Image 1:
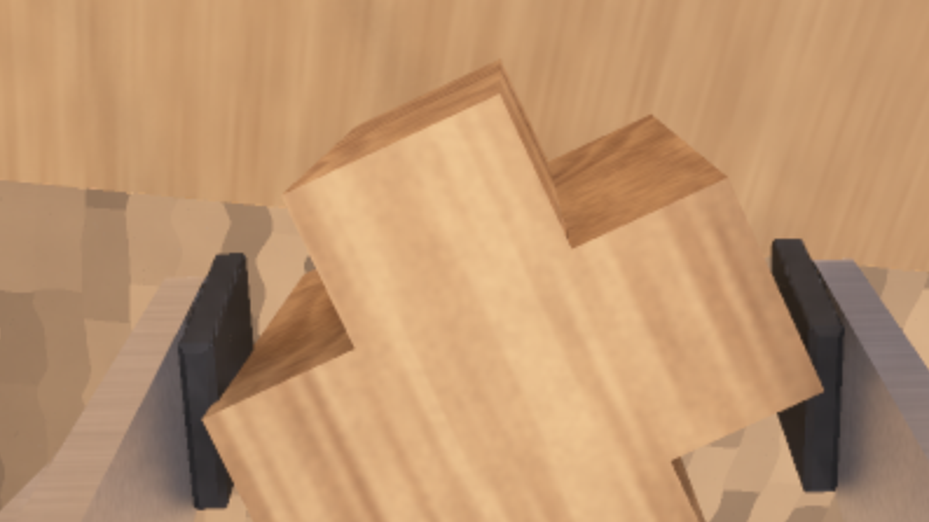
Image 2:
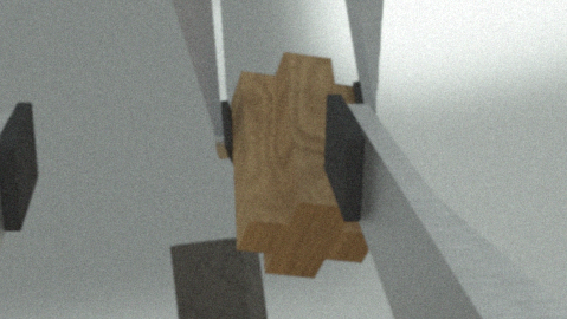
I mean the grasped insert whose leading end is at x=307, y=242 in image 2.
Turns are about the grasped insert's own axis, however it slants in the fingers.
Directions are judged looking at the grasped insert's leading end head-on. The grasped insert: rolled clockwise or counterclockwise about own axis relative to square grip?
Clockwise
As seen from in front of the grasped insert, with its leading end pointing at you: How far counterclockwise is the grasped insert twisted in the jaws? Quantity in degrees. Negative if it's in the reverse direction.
-23
